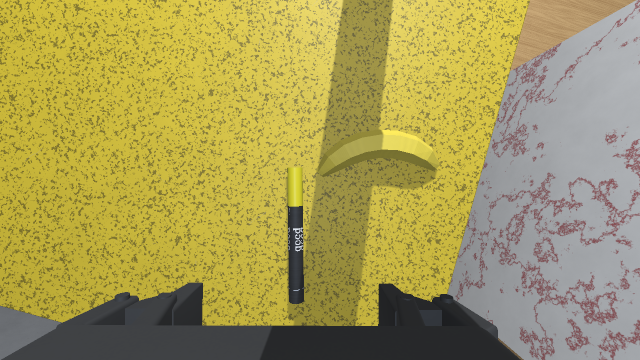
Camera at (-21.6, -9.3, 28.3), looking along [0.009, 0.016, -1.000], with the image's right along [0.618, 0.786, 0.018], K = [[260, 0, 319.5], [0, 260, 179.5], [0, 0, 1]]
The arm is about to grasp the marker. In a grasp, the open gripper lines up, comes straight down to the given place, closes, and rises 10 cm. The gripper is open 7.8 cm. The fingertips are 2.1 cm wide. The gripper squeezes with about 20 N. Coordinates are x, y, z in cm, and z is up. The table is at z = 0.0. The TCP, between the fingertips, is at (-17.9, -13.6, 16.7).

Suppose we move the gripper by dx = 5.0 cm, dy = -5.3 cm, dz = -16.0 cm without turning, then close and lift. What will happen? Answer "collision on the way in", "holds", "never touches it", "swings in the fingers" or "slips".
holds

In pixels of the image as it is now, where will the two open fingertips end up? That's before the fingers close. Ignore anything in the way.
(258, 301) and (331, 301)
